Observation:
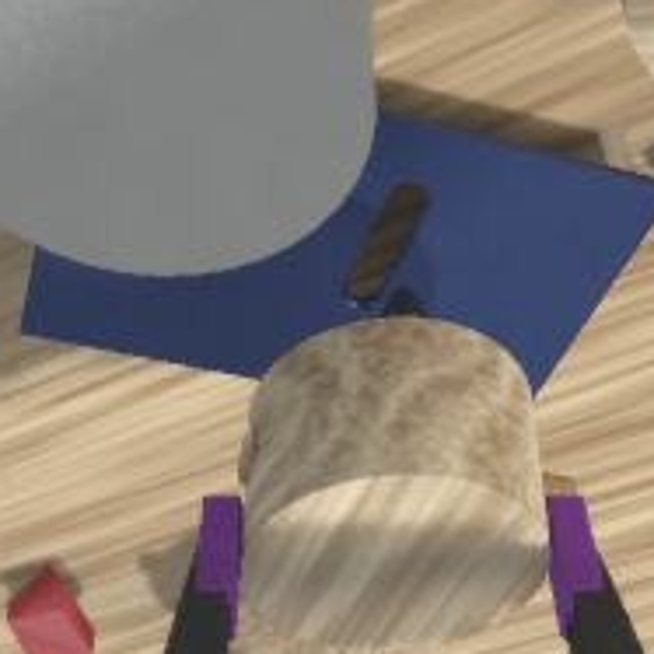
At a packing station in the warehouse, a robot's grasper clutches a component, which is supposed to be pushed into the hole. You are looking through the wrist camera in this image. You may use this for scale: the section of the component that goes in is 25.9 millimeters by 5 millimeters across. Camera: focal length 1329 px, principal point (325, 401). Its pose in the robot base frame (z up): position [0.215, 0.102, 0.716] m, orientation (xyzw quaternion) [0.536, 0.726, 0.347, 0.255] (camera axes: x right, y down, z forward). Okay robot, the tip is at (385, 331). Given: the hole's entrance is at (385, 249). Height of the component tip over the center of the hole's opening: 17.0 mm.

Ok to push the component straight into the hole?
Yes. It's lined up and straight, so slide it straight in.
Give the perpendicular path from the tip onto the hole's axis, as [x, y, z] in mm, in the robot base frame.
[-0.3, 0.4, 0.0]
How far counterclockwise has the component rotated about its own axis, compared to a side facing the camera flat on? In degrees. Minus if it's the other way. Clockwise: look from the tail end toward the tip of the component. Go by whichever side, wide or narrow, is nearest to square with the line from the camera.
-21
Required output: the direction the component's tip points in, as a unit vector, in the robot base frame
[0.00, 0.00, -1.00]
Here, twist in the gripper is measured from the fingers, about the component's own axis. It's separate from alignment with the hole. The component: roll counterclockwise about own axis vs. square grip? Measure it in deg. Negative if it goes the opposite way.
-17
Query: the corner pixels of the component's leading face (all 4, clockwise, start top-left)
(394, 285), (419, 291), (376, 372), (353, 368)
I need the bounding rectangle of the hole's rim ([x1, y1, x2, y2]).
[341, 183, 433, 308]
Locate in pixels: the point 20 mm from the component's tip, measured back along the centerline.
(389, 438)
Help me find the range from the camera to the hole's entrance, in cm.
20.9 cm
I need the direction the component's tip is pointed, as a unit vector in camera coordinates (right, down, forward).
[0.00, -0.78, 0.63]
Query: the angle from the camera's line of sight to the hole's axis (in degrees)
45
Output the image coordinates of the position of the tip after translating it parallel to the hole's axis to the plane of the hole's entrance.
(382, 250)
